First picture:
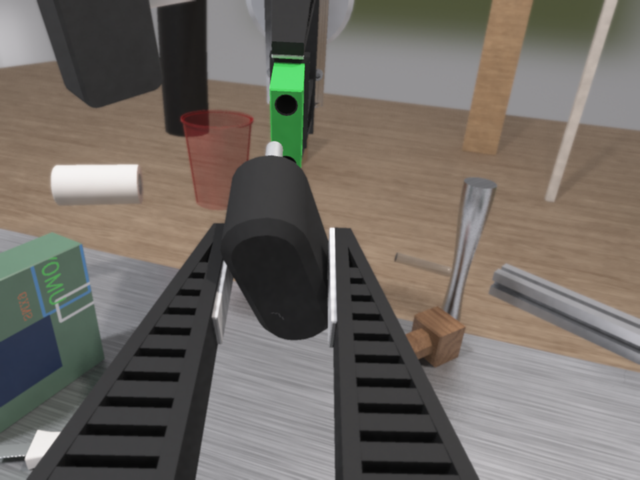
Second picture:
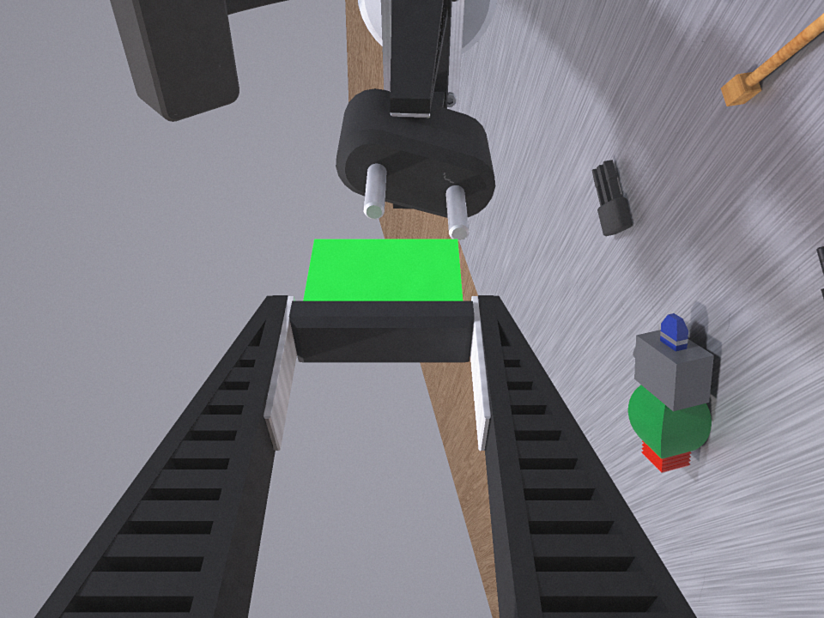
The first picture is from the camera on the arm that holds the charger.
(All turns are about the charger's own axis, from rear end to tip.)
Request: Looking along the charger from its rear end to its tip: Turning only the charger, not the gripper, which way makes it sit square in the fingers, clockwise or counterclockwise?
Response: clockwise
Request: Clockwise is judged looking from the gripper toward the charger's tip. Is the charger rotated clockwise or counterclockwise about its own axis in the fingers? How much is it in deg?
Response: counterclockwise, 17.4°
